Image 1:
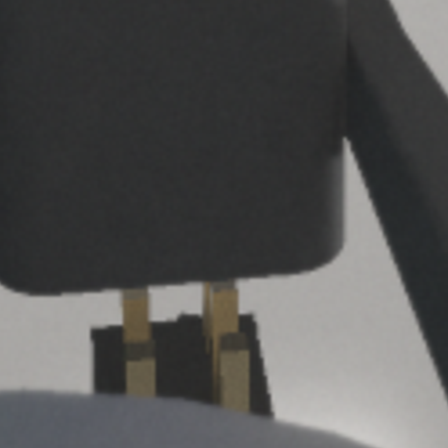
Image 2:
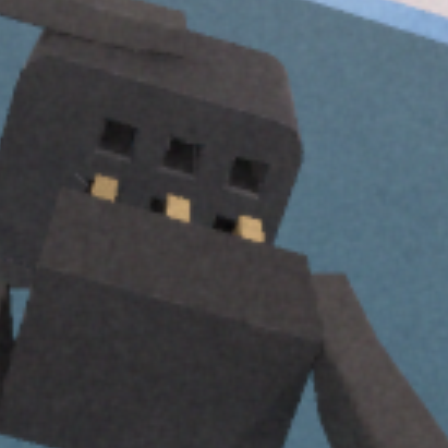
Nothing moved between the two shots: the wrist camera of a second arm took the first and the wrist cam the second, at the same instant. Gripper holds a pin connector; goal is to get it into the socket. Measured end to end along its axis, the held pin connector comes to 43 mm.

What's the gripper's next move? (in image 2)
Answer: It's lined up and straight, so push it straight in.

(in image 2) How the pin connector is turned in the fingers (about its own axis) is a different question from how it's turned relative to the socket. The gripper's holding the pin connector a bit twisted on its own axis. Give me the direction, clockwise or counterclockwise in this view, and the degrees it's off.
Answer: Clockwise, 18.5°

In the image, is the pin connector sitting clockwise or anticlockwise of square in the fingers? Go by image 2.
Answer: clockwise

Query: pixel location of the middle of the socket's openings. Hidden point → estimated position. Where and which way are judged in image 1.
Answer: [173, 134]

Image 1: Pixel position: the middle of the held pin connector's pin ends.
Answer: [179, 286]

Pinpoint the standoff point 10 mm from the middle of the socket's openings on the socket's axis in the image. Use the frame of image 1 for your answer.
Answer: [175, 201]

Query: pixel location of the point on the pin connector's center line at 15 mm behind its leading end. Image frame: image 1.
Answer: [181, 383]

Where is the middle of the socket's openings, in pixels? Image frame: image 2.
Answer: [172, 188]

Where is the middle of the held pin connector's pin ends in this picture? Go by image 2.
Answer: [165, 240]

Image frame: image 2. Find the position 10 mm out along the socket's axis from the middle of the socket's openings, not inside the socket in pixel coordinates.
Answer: [170, 210]

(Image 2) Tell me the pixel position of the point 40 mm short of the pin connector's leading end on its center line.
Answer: [154, 373]

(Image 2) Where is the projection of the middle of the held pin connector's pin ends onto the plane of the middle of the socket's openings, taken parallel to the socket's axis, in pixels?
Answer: [170, 186]

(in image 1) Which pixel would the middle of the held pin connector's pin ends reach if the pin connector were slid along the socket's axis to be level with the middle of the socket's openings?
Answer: [175, 135]
